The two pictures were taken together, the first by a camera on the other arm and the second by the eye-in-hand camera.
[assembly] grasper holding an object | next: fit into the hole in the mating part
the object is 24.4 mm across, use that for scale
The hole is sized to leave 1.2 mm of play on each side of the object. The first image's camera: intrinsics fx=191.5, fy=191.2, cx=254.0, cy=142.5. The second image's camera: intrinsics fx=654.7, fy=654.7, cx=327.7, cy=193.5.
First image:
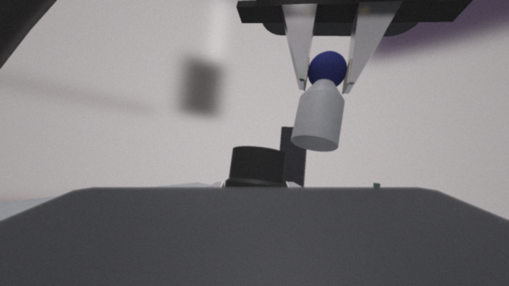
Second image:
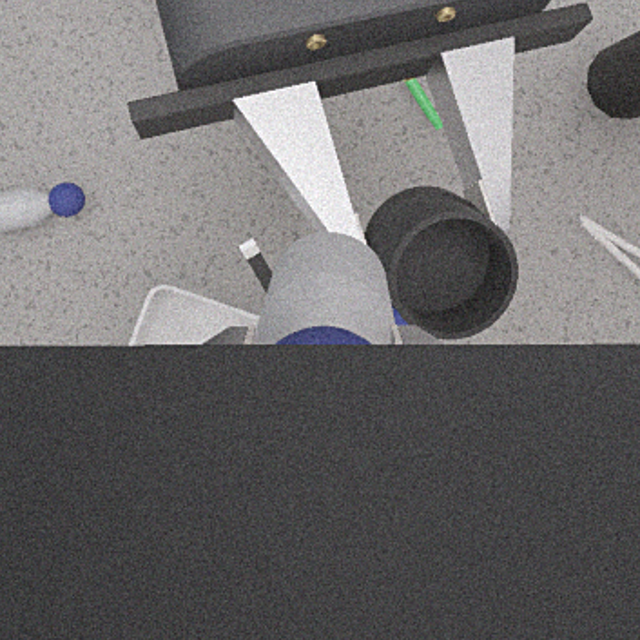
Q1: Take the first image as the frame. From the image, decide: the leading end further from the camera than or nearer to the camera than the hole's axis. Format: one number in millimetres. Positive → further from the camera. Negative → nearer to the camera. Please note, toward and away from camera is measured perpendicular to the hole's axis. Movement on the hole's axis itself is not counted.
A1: -2.7
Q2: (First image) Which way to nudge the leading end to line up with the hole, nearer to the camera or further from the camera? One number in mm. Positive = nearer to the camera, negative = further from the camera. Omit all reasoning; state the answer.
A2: -2.7
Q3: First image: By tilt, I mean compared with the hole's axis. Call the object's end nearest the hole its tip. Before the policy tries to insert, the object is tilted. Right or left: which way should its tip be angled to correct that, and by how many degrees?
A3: Right, 8 degrees
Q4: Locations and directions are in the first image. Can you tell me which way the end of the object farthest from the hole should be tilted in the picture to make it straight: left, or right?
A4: Left
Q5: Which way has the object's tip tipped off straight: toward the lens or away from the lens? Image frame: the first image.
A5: Toward the lens, by 3°.
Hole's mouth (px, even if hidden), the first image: (259, 152)
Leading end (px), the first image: (313, 144)
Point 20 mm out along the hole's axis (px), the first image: (262, 118)
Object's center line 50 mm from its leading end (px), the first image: (327, 66)
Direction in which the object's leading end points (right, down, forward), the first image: [-0.25, 0.94, -0.25]
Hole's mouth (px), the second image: (454, 276)
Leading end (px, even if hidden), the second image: (329, 286)
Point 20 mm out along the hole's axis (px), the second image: (485, 305)
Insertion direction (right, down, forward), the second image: [-0.11, -0.16, 0.98]
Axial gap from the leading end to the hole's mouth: 5.9 mm
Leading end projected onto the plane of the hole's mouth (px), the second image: (326, 278)
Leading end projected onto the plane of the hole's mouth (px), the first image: (312, 155)
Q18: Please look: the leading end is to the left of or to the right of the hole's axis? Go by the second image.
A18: Left
